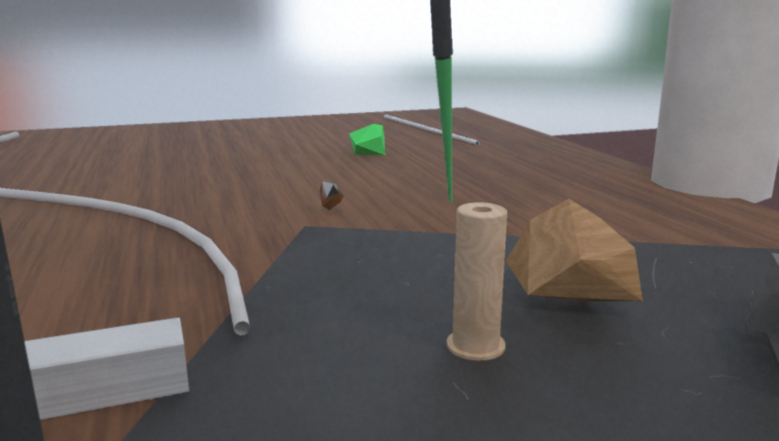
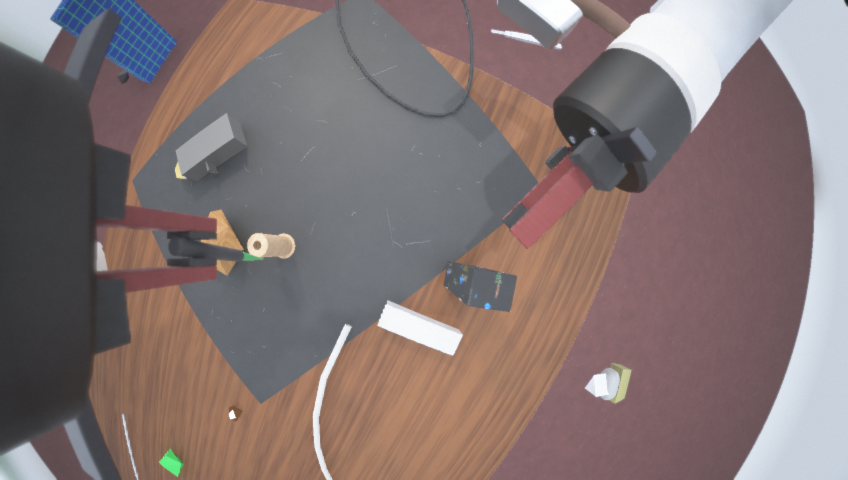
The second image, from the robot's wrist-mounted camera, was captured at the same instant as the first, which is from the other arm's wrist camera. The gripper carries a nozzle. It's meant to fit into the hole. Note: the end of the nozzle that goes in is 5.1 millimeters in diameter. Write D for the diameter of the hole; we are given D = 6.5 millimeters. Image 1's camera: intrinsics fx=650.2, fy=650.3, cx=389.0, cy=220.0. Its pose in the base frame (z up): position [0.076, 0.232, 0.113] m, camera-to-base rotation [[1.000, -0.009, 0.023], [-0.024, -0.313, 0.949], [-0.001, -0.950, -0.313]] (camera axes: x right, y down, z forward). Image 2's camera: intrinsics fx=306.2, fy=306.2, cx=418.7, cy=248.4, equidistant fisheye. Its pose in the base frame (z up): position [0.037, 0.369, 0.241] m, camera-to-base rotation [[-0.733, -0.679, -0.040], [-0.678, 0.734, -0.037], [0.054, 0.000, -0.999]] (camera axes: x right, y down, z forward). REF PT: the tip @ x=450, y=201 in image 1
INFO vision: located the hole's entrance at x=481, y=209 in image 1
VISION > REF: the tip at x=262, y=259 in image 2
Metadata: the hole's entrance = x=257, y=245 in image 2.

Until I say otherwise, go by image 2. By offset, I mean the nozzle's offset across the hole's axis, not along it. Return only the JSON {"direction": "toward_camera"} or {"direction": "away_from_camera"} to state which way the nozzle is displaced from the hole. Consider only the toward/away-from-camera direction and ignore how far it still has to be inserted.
{"direction": "toward_camera"}
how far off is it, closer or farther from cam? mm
closer, 5.0 mm
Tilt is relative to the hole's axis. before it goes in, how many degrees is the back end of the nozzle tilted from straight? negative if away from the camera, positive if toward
+11°
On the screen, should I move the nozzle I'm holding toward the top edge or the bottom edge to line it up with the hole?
top
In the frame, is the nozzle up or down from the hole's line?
It's down from the line in the frame.
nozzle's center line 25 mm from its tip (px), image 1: x=446, y=130
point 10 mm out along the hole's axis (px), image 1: x=483, y=179
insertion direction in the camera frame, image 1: [0.00, 0.95, 0.31]
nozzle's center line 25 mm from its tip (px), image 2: x=251, y=257
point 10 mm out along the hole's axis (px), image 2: x=250, y=245
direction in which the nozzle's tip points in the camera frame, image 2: [-0.24, 0.07, 0.97]
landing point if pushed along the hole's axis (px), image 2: x=263, y=259
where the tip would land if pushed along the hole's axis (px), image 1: x=450, y=206
